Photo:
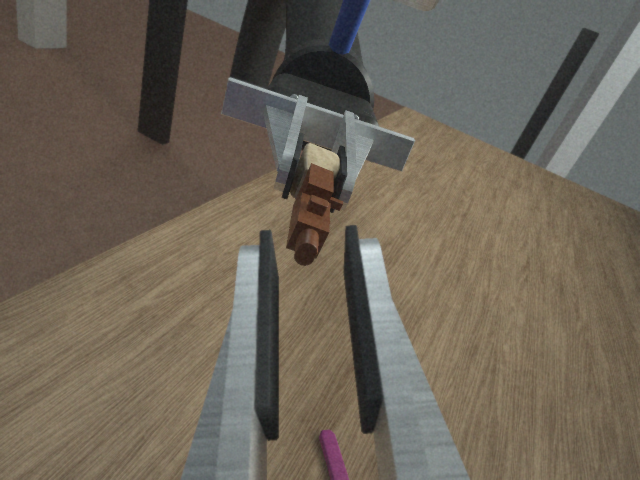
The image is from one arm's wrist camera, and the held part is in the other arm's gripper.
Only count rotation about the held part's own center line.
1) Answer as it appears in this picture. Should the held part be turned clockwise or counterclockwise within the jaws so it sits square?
counterclockwise
